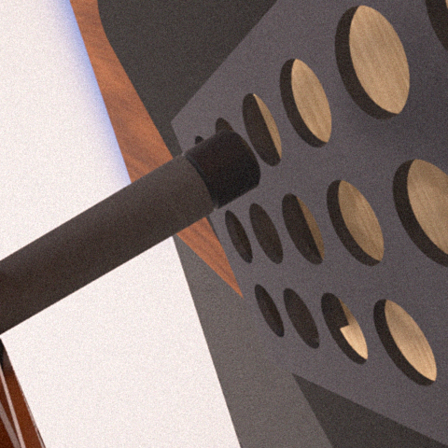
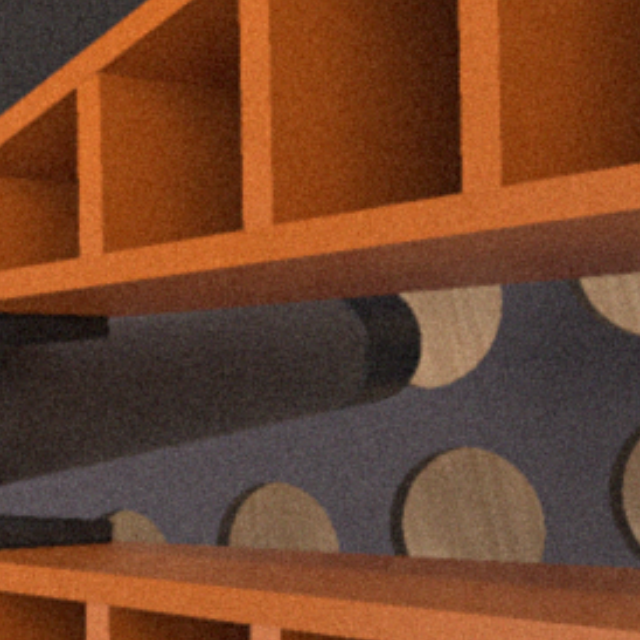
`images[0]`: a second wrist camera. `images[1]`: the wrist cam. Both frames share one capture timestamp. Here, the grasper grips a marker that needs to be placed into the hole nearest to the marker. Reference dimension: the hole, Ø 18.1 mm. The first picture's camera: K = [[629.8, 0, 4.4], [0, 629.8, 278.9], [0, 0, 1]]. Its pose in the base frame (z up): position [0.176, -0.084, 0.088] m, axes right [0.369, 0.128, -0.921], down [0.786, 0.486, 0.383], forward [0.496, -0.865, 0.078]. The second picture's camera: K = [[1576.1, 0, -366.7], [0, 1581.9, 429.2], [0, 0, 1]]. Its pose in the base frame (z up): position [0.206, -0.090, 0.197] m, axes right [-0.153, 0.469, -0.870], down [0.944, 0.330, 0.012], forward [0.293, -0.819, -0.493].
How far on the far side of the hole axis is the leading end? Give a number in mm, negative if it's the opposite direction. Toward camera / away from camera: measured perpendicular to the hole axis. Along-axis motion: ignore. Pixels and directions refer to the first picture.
-4
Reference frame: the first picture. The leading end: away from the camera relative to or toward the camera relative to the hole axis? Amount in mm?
Toward, 4 mm
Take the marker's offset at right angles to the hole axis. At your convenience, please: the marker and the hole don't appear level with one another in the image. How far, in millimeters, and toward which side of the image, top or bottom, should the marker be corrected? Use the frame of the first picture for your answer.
Toward the top, 5 mm
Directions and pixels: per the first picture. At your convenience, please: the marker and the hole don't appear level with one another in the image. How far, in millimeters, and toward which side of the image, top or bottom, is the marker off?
Toward the bottom, 5 mm
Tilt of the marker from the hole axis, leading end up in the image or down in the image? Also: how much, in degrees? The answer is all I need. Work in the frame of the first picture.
Up, 8°
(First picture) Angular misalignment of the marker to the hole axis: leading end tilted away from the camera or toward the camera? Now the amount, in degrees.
0°
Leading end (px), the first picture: (243, 155)
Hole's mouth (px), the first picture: (304, 104)
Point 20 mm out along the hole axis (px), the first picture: (206, 145)
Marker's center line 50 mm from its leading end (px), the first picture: (18, 287)
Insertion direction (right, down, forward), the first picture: [0.92, -0.38, -0.08]
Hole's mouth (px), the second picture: (423, 307)
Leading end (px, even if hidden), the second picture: (371, 340)
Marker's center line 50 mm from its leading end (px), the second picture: (27, 406)
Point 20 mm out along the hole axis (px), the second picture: (307, 303)
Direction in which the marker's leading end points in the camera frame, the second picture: [0.85, -0.15, 0.50]
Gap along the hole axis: 15 mm
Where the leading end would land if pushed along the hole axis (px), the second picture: (459, 342)
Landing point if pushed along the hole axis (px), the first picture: (321, 123)
